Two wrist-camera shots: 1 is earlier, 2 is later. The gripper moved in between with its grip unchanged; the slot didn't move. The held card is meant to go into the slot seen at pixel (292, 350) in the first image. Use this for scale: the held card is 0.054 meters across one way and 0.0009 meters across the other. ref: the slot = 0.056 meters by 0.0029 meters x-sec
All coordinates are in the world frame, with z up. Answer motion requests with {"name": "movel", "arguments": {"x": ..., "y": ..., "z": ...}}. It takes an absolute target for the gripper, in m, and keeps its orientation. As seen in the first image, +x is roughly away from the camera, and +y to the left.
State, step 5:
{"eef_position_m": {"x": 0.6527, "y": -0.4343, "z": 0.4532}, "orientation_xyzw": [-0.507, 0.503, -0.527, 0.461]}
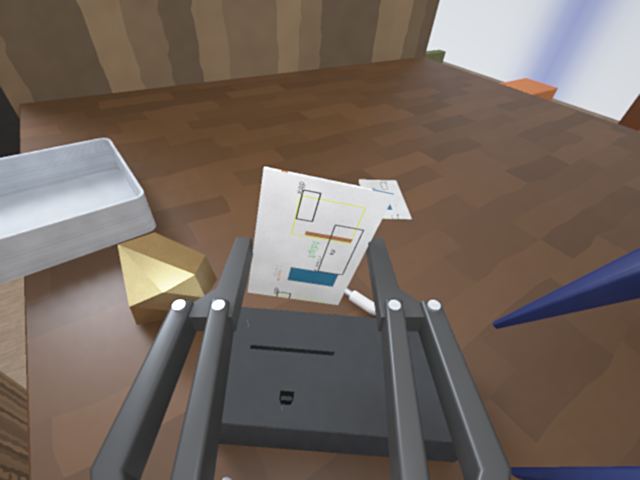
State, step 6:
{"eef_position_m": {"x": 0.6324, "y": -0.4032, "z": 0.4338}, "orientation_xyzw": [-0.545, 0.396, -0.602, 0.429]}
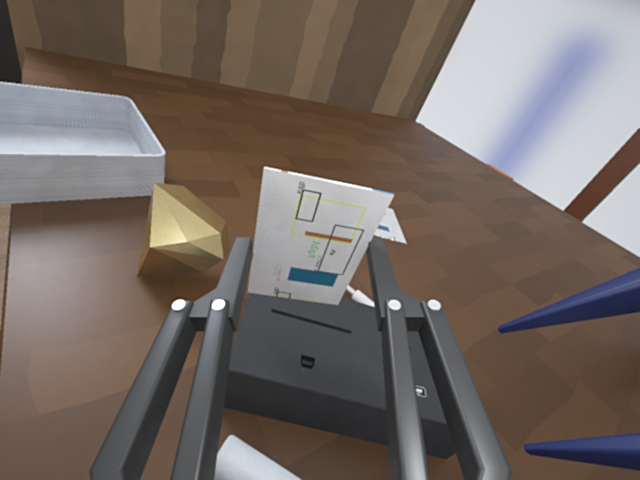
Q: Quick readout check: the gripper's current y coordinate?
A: -0.4032
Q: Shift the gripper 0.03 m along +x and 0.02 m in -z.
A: {"name": "movel", "arguments": {"x": 0.6624, "y": -0.4032, "z": 0.4138}}
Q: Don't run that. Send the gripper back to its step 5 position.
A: {"name": "movel", "arguments": {"x": 0.6527, "y": -0.4343, "z": 0.4532}}
